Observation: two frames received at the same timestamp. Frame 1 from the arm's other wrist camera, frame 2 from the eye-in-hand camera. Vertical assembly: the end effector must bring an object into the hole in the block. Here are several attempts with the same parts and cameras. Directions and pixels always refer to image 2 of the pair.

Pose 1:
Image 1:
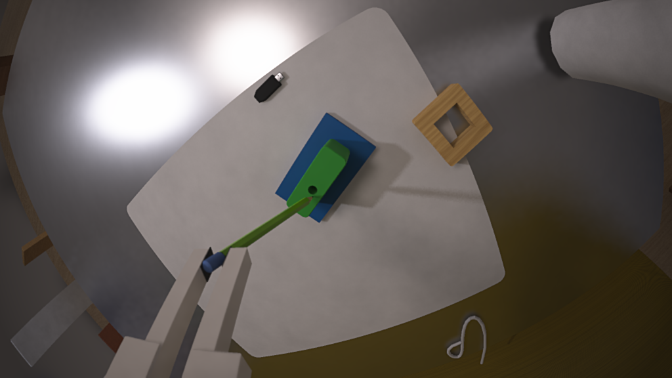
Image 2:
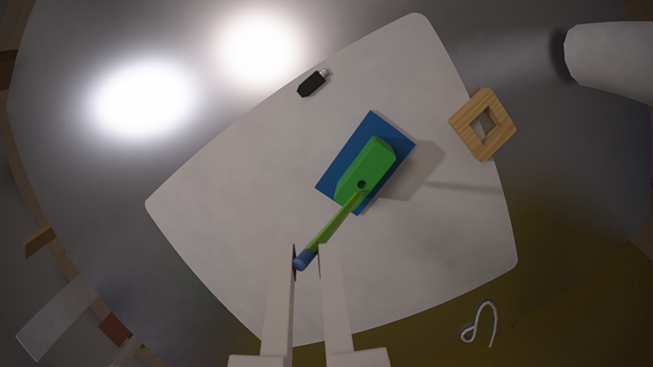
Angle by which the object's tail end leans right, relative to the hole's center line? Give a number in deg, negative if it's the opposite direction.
-14
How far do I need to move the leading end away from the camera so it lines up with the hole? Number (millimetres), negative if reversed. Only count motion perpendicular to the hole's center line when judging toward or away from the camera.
-6
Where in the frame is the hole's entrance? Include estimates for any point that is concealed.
(361, 184)

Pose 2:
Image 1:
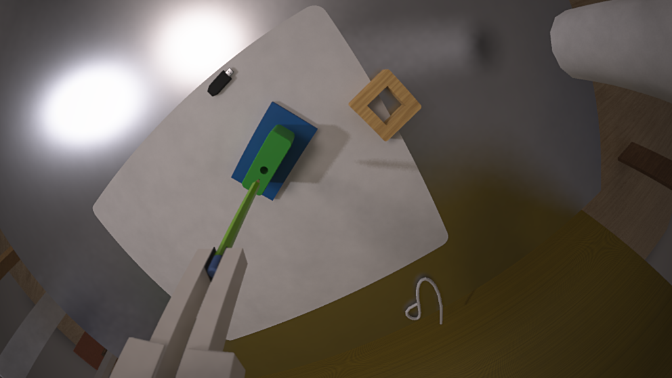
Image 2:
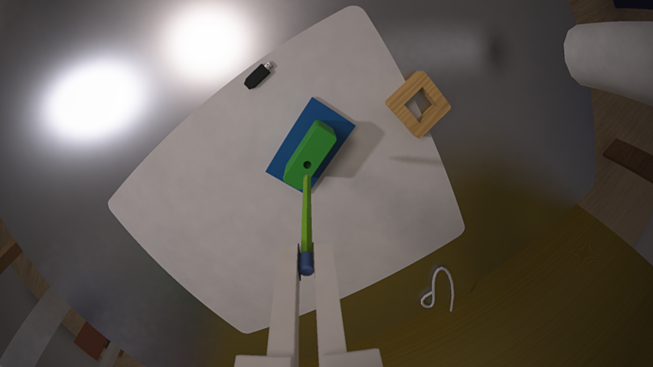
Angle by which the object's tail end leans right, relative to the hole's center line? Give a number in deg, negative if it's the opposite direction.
0
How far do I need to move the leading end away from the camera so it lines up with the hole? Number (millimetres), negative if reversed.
0
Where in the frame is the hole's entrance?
(307, 164)

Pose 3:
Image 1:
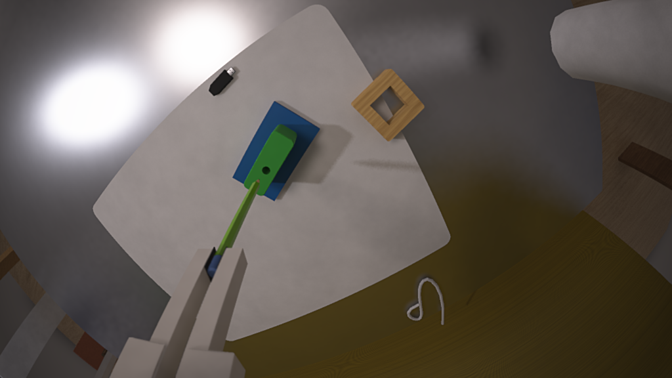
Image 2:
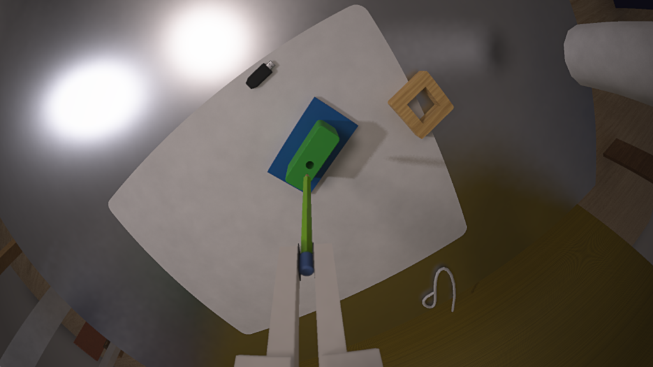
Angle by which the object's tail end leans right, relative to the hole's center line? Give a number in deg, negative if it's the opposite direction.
0
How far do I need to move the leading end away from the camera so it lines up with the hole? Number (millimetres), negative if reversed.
-1
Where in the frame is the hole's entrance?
(309, 165)

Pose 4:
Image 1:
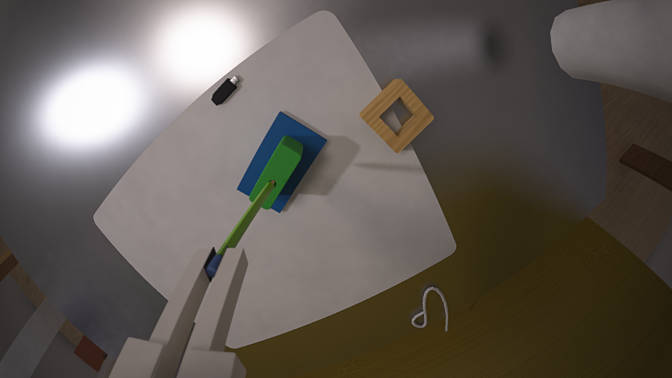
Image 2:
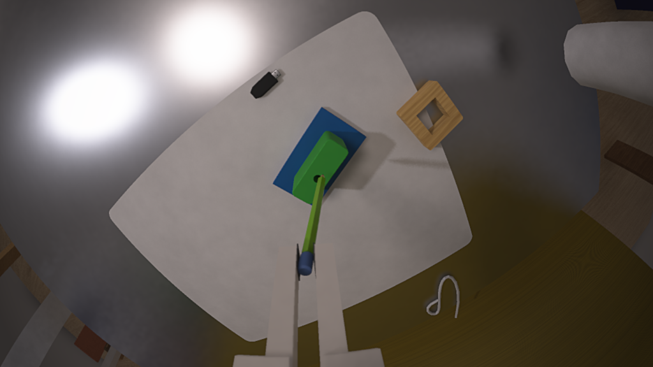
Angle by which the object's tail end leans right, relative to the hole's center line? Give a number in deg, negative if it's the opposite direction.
-7
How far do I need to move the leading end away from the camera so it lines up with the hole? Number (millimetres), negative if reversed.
9
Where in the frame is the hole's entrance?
(317, 178)

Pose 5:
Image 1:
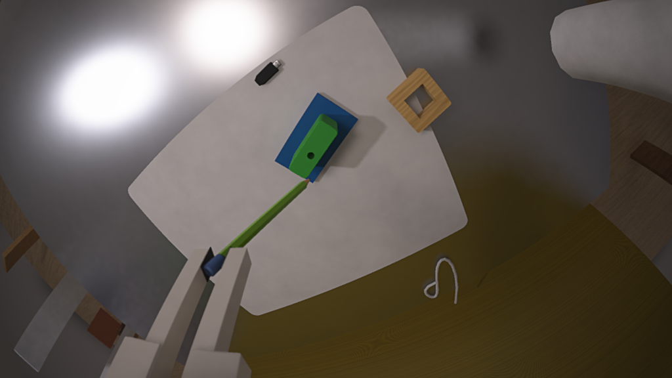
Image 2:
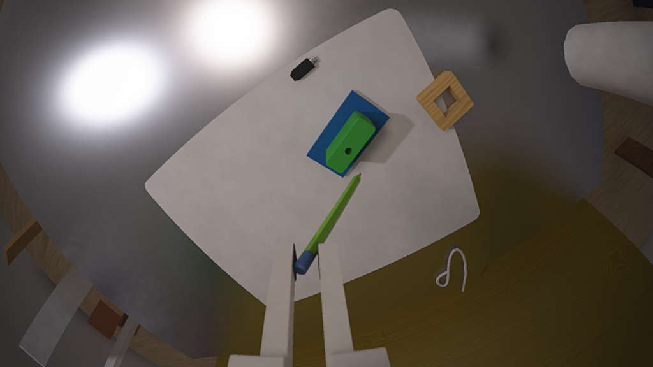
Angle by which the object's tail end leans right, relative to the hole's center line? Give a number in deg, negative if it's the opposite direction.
-19
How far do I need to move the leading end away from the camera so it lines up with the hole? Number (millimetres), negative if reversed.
3
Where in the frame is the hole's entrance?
(348, 151)

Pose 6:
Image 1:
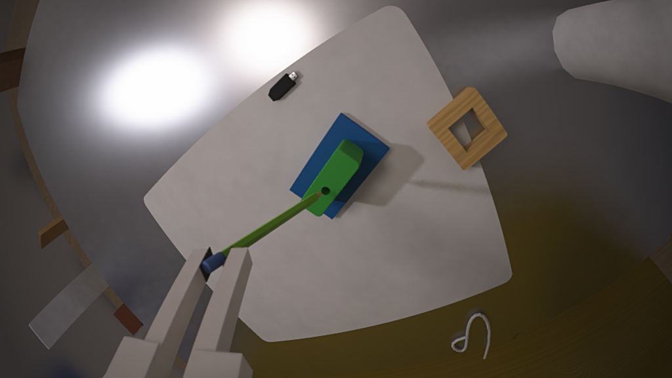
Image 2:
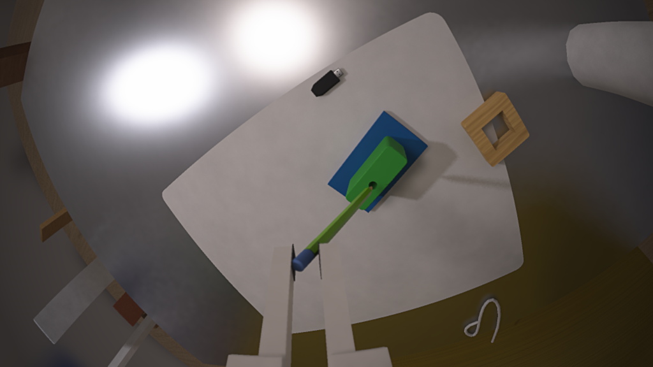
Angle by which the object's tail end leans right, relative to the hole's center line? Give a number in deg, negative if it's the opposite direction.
-15
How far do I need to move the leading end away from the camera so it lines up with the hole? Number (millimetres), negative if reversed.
3
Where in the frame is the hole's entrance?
(373, 185)
